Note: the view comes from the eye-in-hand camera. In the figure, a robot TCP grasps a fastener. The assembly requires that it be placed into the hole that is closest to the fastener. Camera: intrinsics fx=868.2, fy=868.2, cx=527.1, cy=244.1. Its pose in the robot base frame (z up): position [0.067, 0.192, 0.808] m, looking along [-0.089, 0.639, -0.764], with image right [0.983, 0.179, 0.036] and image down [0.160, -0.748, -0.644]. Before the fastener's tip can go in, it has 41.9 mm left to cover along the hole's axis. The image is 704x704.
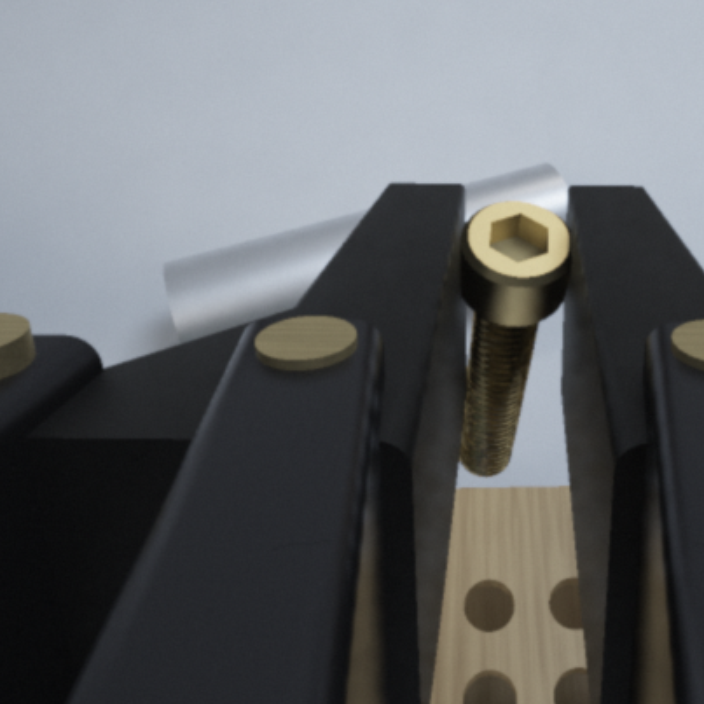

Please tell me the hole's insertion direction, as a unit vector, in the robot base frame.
[0.00, 0.00, -1.00]

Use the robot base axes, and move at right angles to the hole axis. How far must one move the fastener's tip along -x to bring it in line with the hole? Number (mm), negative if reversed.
-1.2

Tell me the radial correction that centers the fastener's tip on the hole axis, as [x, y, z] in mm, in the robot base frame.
[1.2, -2.7, 0.0]

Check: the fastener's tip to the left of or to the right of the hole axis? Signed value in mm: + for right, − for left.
-0.6

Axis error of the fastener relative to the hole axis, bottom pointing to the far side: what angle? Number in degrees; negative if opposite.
-1

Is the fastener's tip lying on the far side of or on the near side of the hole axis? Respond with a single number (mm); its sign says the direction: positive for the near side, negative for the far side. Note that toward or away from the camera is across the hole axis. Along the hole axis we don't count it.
-2.9

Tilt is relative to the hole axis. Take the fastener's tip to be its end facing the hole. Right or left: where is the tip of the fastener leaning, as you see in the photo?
left

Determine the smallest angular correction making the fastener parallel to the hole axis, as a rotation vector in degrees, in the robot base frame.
[2, -4, 0]
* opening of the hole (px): [489, 605]
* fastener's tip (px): [484, 453]
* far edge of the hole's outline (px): [489, 579]
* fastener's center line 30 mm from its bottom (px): [512, 282]
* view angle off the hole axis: 18°
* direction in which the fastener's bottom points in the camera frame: [-0.11, 0.66, 0.74]
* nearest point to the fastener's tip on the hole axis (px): [490, 478]
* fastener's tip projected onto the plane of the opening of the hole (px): [485, 584]
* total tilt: 5°
